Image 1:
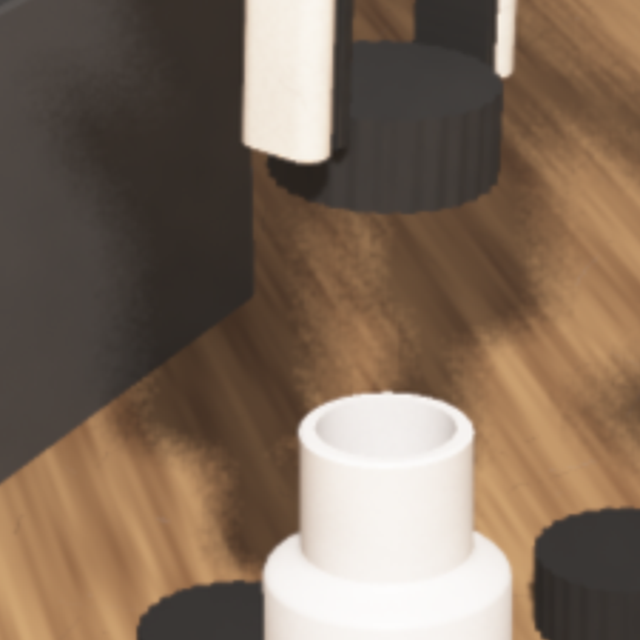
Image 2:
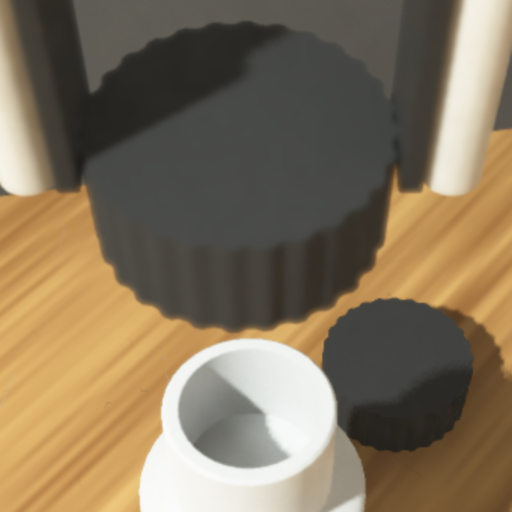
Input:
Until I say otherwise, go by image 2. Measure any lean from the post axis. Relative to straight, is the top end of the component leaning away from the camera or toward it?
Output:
It leans 3 degrees toward the camera.
